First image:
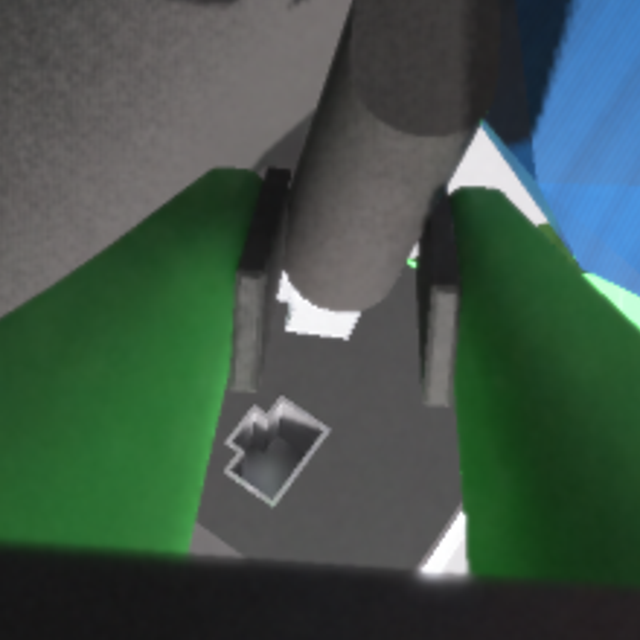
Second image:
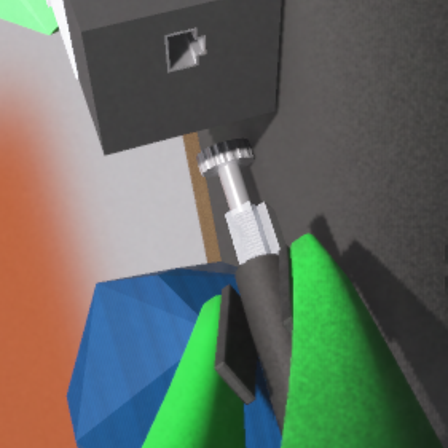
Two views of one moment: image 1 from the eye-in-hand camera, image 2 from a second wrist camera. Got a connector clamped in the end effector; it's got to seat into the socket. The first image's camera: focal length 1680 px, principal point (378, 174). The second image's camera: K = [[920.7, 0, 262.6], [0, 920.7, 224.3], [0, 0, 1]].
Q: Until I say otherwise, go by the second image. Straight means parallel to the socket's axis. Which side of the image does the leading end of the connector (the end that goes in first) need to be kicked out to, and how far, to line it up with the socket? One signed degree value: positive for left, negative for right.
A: 5°
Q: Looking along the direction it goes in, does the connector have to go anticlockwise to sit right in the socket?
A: No
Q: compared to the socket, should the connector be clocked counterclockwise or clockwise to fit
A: clockwise
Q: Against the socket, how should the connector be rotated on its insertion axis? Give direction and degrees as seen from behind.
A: Clockwise 31°
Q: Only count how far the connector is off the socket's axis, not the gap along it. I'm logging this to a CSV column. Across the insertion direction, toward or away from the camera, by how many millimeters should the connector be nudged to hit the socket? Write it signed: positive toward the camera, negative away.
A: 3.4
